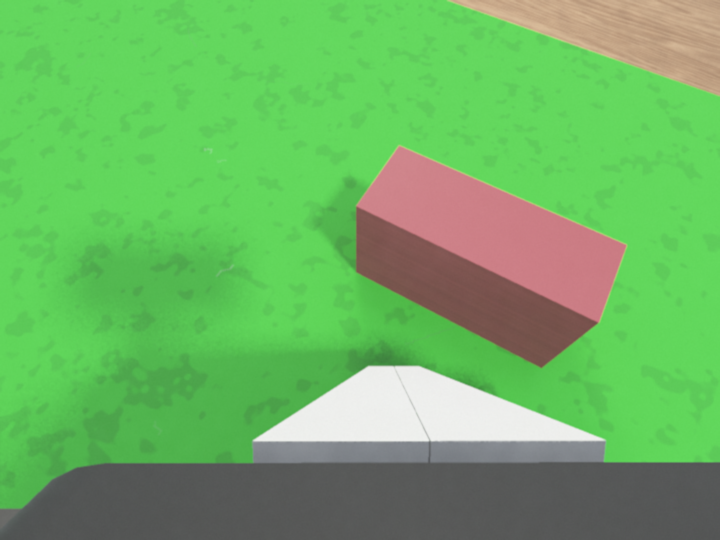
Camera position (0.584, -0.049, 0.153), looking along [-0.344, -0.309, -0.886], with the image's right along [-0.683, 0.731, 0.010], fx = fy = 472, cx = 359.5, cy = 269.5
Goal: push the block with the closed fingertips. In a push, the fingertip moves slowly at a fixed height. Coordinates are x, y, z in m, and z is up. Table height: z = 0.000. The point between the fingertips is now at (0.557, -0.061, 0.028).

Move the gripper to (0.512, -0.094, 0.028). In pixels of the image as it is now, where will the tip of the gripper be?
(407, 220)

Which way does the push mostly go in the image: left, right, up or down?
up

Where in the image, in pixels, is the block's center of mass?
(472, 260)

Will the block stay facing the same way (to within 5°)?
No

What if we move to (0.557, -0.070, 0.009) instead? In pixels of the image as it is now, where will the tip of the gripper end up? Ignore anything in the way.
(365, 391)

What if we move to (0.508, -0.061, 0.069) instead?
(550, 195)
